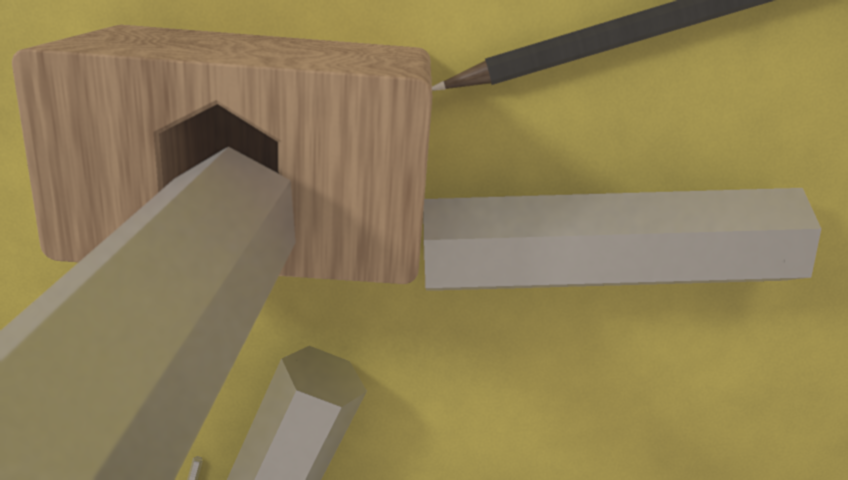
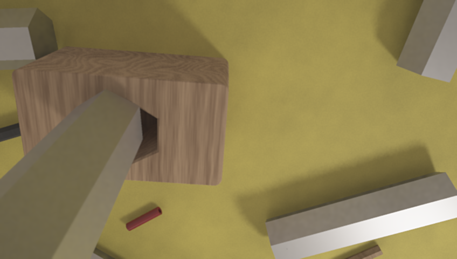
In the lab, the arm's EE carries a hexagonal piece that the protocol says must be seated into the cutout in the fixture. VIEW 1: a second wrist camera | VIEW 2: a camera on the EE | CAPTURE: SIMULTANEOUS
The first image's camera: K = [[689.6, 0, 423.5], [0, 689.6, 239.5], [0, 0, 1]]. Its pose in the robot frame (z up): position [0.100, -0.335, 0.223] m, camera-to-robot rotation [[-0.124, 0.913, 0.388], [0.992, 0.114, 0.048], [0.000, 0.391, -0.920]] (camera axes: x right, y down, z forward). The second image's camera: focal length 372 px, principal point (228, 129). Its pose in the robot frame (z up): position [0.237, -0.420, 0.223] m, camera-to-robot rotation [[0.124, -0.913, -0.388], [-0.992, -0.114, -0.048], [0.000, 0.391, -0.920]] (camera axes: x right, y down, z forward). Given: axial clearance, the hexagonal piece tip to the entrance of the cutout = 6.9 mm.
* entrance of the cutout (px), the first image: (219, 171)
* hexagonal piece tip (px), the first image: (235, 211)
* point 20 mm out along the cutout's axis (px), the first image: (195, 198)
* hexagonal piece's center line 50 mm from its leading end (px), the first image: (157, 311)
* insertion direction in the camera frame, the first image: [0.00, -0.39, 0.92]
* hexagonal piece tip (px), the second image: (110, 123)
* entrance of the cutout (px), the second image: (126, 133)
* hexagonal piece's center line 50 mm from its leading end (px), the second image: (72, 176)
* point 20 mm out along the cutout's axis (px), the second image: (115, 151)
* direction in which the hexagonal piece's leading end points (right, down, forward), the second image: [-0.04, -0.38, 0.92]
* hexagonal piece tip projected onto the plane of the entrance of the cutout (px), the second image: (114, 117)
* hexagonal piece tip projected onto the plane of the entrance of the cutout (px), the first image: (242, 201)
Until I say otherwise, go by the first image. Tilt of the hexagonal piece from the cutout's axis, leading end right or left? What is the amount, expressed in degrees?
right, 2.1°
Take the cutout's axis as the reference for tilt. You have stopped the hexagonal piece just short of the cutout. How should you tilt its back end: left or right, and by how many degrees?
Right, 2.1°
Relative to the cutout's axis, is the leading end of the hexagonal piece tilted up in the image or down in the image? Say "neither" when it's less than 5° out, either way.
neither
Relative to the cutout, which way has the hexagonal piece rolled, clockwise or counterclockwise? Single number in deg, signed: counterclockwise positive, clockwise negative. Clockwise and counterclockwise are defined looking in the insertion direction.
4.3
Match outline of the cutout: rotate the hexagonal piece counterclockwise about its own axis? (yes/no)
no
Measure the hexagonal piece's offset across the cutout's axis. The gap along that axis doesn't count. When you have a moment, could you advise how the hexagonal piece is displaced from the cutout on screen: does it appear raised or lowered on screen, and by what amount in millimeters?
Lowered, 8.1 mm
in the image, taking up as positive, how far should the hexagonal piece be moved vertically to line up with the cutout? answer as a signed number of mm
+8.1 mm
